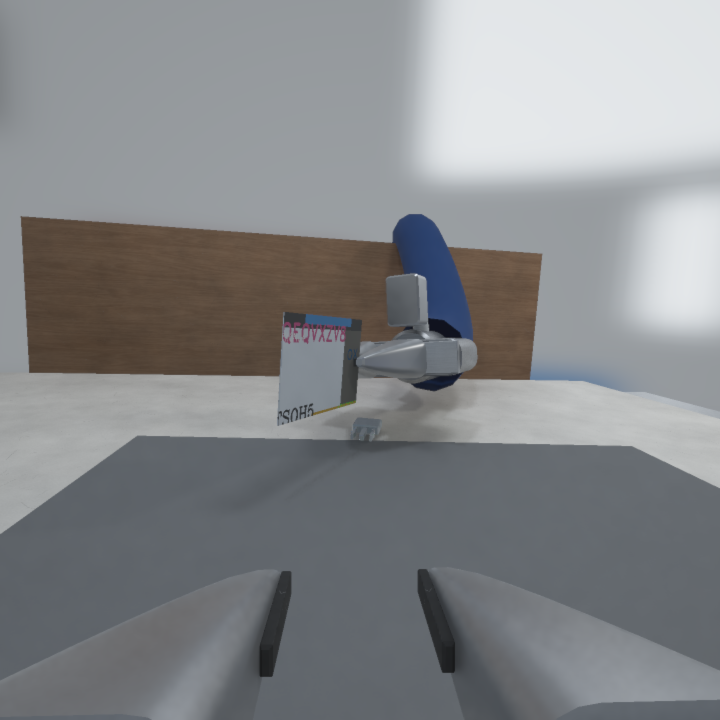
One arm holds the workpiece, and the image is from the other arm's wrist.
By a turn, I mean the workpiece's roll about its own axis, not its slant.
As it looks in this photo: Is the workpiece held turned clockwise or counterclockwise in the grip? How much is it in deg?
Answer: 7.5° clockwise

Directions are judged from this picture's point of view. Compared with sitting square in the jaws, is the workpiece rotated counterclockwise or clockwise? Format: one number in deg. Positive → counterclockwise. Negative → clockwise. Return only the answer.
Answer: -7.5

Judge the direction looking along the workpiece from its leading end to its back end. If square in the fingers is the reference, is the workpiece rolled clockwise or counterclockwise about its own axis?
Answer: Clockwise

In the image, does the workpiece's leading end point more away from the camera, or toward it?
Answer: Toward
